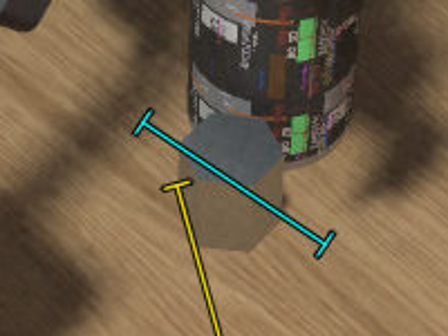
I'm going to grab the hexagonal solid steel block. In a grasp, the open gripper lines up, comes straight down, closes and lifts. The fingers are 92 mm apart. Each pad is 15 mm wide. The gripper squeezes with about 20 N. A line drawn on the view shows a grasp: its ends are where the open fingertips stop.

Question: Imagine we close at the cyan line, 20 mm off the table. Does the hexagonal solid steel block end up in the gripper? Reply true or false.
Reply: true
